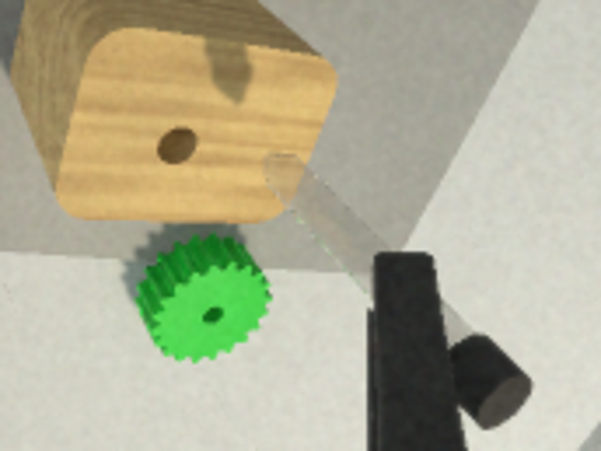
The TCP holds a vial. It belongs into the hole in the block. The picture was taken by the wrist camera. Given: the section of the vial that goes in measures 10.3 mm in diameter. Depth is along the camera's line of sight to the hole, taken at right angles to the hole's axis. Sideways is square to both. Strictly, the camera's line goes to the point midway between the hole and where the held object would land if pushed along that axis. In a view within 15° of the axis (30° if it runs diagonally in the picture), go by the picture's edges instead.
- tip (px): (267, 156)
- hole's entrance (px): (177, 146)
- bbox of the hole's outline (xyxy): [157, 127, 197, 164]
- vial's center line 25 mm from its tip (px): (314, 204)
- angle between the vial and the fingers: 30°
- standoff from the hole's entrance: 13.6 mm
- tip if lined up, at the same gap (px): (196, 173)
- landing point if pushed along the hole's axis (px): (245, 129)
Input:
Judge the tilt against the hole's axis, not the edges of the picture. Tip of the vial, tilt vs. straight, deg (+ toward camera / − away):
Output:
-4°
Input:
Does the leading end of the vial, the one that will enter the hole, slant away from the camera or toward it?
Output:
away
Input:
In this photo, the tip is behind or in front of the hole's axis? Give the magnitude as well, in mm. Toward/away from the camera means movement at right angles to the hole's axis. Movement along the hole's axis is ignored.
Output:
9.6 mm behind
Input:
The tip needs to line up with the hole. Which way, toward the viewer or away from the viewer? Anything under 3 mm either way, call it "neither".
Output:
toward
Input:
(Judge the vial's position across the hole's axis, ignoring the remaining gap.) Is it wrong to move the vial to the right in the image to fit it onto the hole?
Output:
Yes
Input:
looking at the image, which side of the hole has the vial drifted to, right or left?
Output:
right
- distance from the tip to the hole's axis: 19.4 mm
